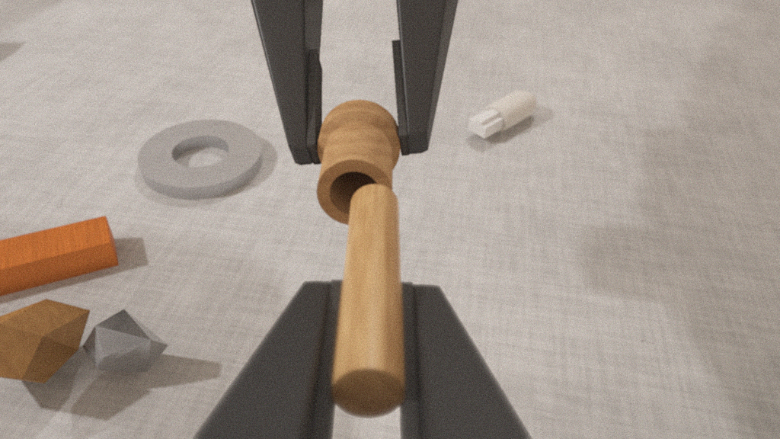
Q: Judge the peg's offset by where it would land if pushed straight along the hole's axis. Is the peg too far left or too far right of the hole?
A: right
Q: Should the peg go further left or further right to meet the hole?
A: left
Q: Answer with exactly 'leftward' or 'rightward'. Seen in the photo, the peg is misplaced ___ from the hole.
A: rightward
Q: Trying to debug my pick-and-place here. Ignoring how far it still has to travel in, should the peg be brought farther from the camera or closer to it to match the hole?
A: Farther
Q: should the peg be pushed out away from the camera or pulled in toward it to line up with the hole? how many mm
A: pushed out away from the camera, 1 mm
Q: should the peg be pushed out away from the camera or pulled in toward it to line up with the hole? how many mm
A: pushed out away from the camera, 1 mm
